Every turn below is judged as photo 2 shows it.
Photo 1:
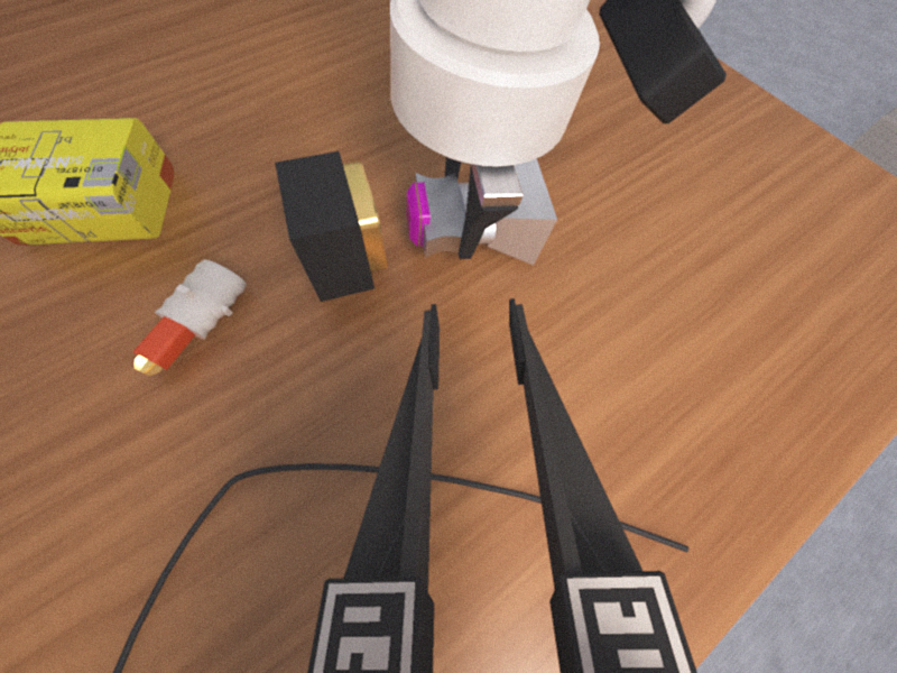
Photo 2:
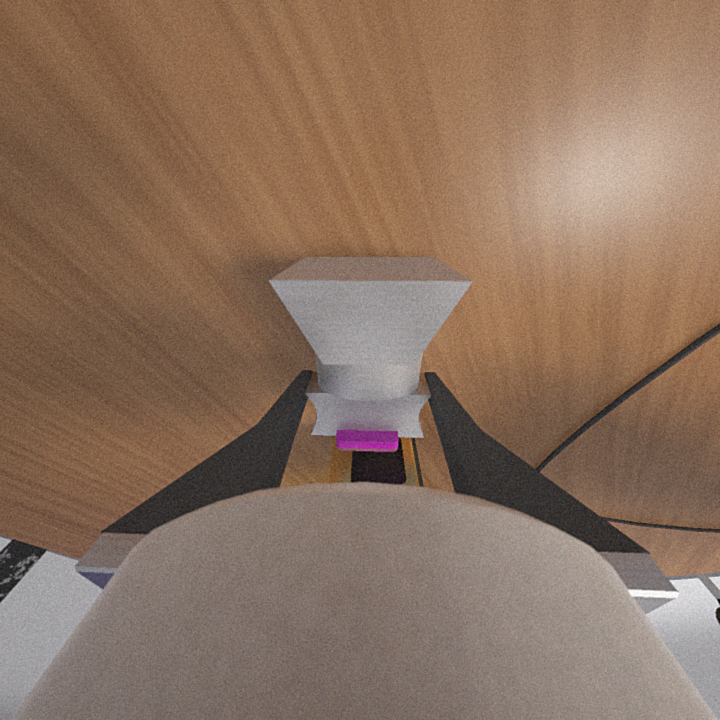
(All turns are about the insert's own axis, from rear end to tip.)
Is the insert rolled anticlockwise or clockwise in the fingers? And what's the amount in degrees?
0 deg

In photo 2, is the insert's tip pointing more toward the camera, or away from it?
away
